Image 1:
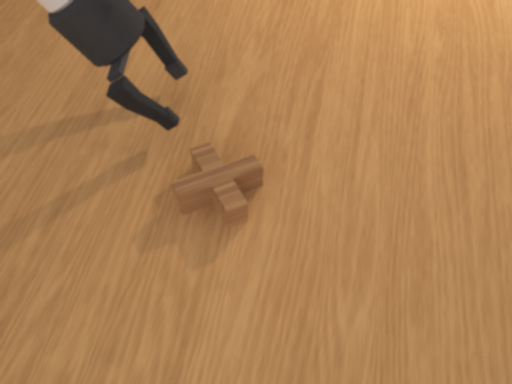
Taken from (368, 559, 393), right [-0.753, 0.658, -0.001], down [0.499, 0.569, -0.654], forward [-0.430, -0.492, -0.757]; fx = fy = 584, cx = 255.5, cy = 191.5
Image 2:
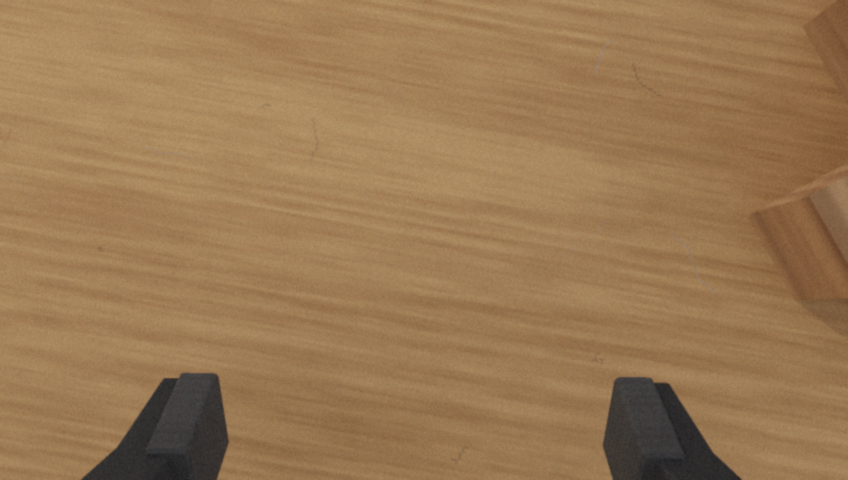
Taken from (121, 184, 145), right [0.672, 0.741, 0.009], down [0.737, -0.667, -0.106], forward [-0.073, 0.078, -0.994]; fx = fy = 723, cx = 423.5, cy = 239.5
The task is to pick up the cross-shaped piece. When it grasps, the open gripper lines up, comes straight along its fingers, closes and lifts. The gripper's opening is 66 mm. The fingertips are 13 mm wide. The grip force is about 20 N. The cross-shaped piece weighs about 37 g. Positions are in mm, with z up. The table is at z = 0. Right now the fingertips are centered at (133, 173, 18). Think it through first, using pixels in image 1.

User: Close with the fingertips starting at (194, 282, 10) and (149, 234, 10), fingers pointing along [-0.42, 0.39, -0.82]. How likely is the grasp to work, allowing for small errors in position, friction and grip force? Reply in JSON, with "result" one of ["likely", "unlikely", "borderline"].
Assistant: Open fingertips: (196, 198) and (203, 143)
Their height above the table: 10 mm
Way in: a finger hits the cross-shaped piece at (174, 187).
Answer: {"result": "unlikely"}
